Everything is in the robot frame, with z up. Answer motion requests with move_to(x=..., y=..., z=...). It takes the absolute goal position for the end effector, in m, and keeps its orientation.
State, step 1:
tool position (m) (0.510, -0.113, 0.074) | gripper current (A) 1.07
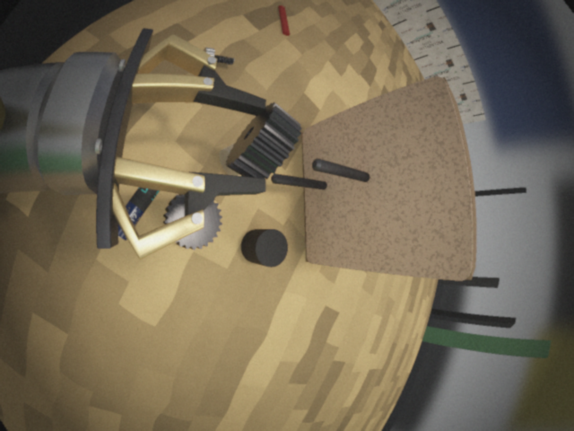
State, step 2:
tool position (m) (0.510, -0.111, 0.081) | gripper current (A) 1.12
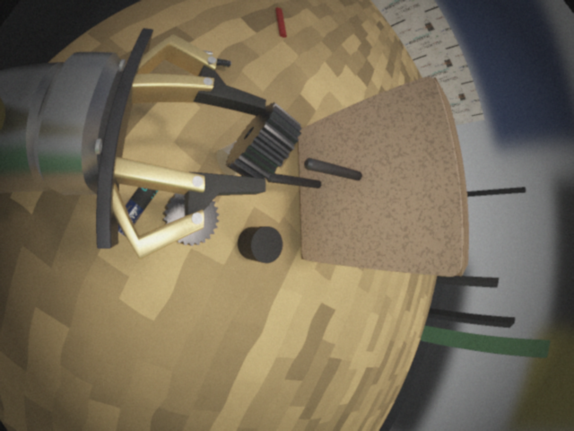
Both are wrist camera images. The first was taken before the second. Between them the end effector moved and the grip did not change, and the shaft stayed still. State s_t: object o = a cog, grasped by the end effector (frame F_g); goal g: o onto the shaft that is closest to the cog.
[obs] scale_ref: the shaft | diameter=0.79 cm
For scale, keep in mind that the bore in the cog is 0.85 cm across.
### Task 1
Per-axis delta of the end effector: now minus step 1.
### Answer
(0.000, 0.002, 0.007)
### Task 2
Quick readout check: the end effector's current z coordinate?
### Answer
0.081
